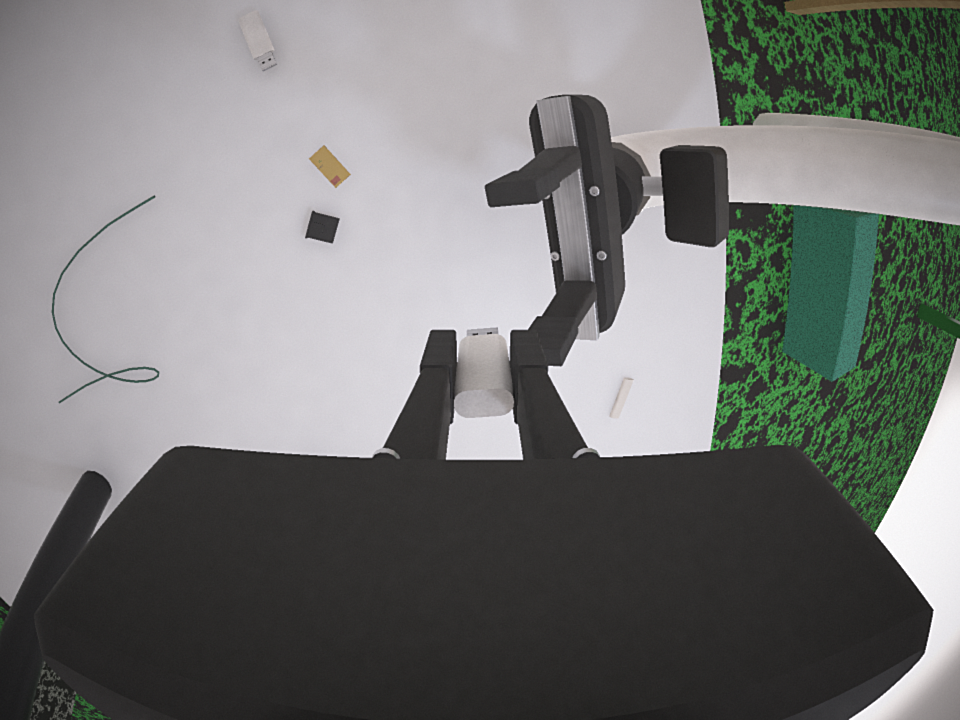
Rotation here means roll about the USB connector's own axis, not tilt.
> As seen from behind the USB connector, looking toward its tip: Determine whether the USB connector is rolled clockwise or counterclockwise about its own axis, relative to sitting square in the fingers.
counterclockwise
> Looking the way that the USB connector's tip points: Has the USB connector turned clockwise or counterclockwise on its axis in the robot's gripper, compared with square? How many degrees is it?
counterclockwise, 5°
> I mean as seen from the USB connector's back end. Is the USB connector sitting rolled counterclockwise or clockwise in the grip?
counterclockwise
